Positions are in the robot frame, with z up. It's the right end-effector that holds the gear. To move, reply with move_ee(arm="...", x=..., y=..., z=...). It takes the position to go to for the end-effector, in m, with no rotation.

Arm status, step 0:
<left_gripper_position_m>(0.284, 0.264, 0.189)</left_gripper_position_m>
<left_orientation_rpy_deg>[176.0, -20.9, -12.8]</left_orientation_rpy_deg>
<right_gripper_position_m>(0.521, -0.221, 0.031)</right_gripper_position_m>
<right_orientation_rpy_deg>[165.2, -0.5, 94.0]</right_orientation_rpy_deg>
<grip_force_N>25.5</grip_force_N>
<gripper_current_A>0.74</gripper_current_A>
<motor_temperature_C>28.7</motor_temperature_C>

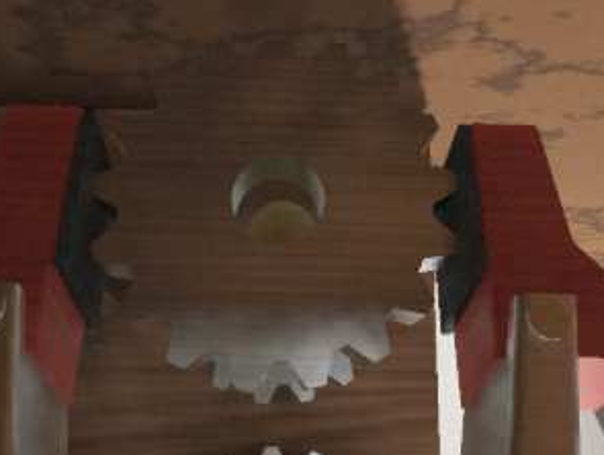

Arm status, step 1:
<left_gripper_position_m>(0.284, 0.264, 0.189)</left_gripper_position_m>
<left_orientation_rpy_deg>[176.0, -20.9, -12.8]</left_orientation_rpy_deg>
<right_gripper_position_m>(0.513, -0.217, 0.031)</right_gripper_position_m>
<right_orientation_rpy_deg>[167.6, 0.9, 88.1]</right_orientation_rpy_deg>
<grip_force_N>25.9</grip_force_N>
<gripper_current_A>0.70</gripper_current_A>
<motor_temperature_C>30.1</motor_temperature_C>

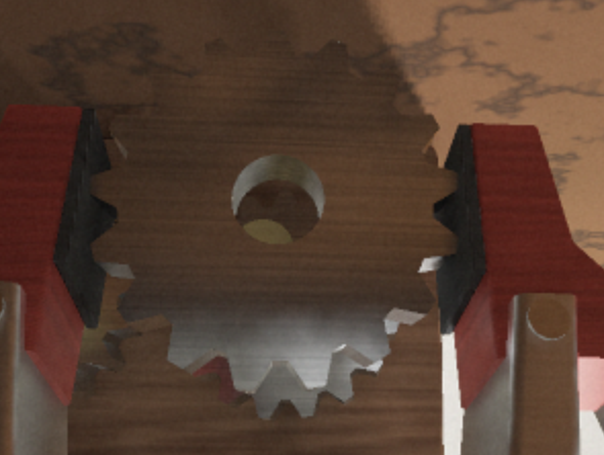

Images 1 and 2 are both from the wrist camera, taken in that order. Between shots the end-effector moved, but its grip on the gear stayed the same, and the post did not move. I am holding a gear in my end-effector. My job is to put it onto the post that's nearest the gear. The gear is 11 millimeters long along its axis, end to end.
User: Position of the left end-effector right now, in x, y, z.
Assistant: (0.284, 0.264, 0.189)
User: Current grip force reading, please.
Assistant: 25.9 N
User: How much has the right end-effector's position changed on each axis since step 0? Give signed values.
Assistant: (-0.008, 0.004, 0.000)
